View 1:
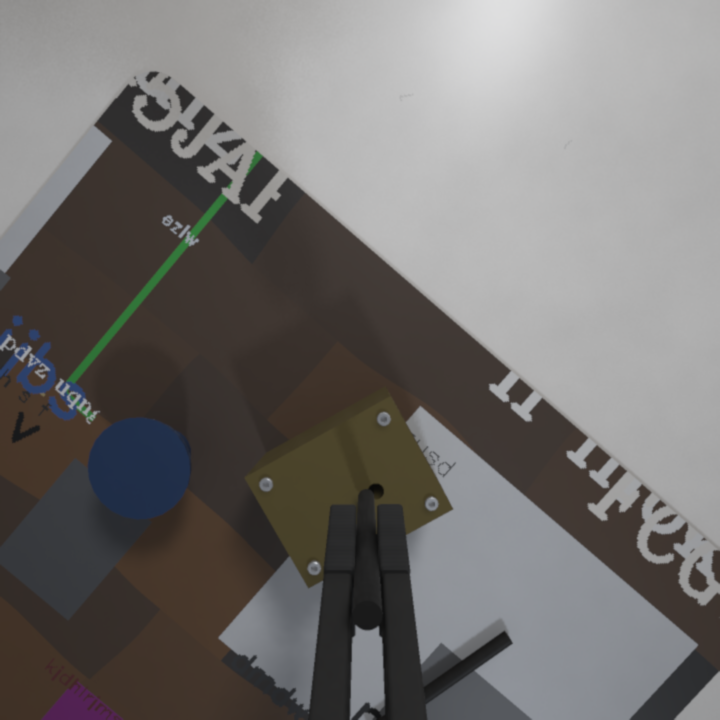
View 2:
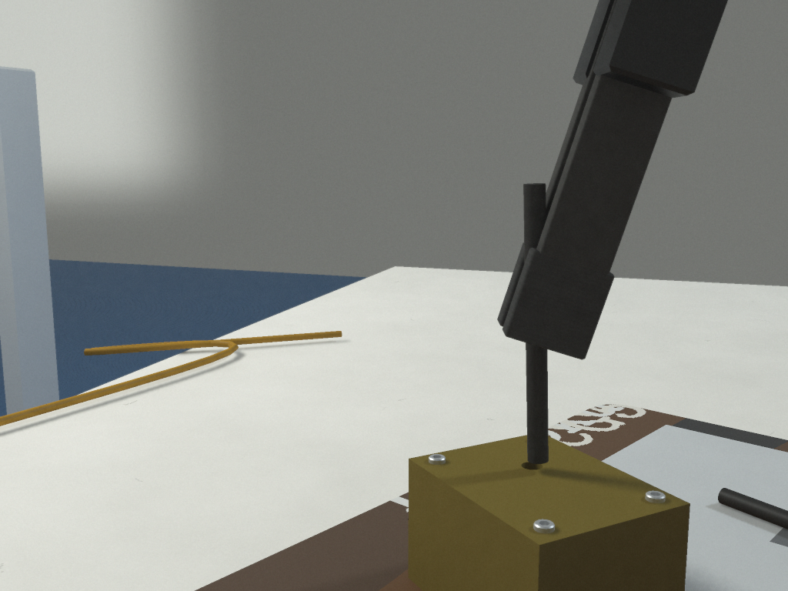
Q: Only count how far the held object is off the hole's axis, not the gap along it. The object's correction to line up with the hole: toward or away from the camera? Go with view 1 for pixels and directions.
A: Toward

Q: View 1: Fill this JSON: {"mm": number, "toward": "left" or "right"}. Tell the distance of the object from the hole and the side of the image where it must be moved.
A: {"mm": 3.3, "toward": "right"}

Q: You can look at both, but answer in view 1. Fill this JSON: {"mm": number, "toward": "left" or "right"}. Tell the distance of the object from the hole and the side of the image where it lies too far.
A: {"mm": 3.3, "toward": "left"}

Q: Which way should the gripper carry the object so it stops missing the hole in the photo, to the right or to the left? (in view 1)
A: It should carry it to the right.

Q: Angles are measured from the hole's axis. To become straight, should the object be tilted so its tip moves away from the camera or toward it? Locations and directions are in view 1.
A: It should be tilted so its tip moves toward the camera.
